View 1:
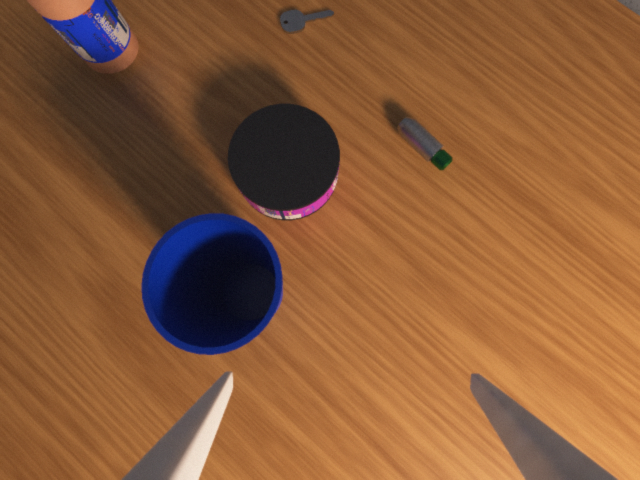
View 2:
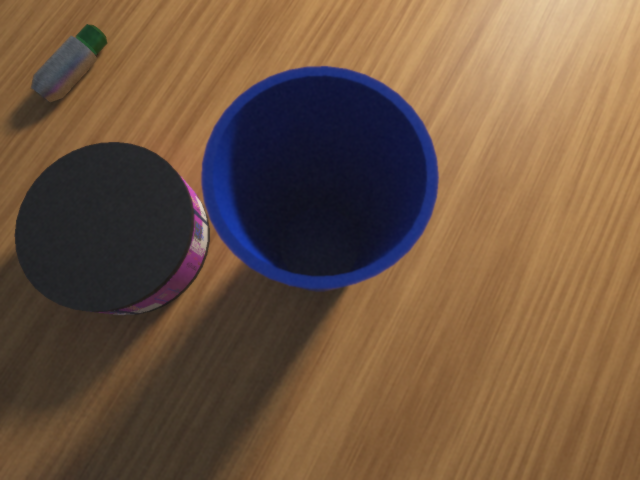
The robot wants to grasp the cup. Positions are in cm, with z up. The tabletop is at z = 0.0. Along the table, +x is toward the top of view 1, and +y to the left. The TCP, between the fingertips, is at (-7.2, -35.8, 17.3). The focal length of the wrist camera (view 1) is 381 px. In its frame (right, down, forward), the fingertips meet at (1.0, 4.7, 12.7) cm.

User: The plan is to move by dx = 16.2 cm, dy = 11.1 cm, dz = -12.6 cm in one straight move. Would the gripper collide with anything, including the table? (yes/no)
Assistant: no
